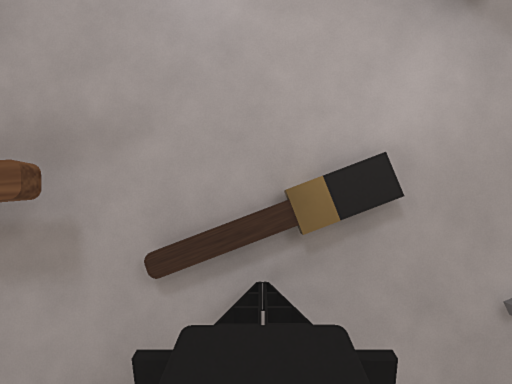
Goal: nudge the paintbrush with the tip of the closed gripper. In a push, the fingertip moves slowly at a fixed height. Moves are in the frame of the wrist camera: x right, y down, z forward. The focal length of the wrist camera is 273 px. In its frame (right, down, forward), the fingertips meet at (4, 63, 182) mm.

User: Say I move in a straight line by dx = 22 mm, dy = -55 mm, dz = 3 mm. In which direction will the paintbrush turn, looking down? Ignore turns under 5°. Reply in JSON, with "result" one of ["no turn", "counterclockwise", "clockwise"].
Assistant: {"result": "no turn"}
